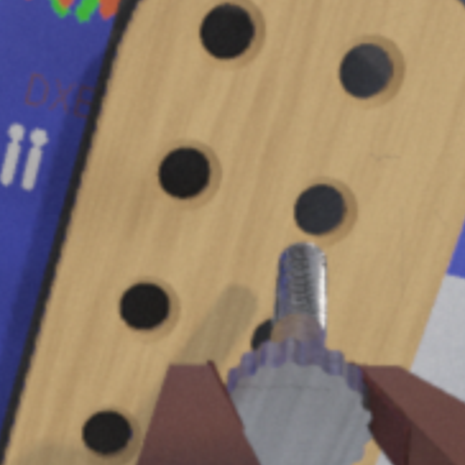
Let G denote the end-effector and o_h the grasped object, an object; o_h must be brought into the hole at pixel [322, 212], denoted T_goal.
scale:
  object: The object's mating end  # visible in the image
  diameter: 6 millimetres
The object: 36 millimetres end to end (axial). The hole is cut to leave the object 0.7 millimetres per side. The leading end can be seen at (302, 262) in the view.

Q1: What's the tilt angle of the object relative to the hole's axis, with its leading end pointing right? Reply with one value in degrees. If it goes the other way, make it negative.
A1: 13

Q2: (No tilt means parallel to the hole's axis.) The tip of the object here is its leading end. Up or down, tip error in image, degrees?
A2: Up 13°

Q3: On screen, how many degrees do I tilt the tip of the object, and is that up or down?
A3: 13°, down

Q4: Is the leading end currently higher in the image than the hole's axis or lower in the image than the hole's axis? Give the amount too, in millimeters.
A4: lower, 3.3 mm

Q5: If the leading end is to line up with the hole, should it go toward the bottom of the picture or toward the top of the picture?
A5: up

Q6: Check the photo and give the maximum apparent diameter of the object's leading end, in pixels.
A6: 49 px

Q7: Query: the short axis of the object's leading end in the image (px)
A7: 42 px

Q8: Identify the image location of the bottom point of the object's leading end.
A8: (301, 283)

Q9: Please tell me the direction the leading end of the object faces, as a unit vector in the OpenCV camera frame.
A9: [0.20, -0.46, 0.87]

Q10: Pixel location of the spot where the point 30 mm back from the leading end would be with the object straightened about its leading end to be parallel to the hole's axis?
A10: (370, 330)

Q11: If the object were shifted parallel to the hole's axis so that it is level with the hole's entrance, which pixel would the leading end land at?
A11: (276, 236)

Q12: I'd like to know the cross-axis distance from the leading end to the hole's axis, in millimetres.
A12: 6.8 mm
